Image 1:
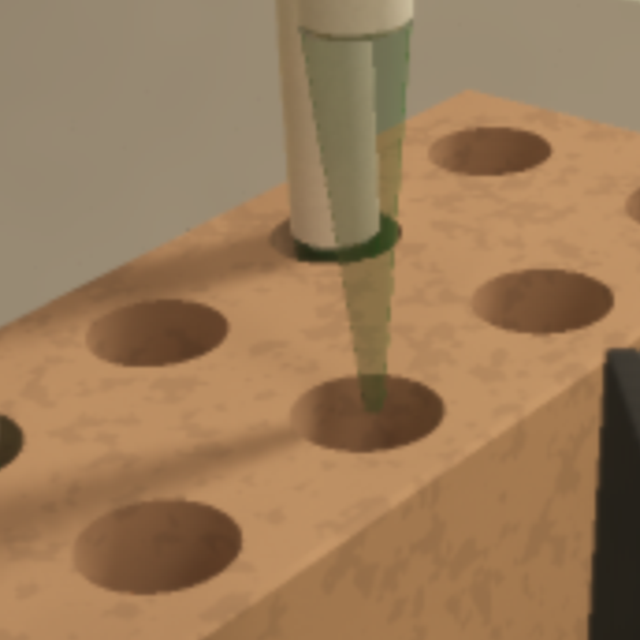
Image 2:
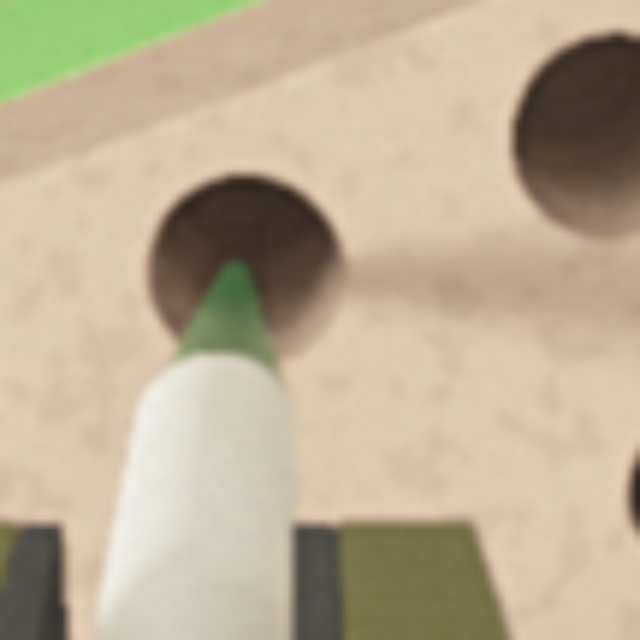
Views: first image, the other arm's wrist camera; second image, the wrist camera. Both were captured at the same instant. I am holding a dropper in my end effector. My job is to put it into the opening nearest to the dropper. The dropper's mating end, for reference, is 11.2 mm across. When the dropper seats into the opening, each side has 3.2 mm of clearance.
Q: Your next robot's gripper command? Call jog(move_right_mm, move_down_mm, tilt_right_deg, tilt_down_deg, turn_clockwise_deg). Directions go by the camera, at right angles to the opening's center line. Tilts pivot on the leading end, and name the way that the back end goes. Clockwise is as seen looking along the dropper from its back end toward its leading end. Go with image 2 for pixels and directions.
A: jog(0.9, -0.1, 0, 0, 0)
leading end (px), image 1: (373, 408)
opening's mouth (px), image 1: (366, 412)
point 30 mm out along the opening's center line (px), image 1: (353, 157)
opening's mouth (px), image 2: (246, 273)
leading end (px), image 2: (235, 275)
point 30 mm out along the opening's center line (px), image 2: (237, 371)
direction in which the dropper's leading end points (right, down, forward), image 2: [0.00, -0.45, 0.89]
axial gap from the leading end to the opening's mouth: 0 mm
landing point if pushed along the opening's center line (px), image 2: (235, 274)
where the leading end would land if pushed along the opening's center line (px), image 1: (373, 409)
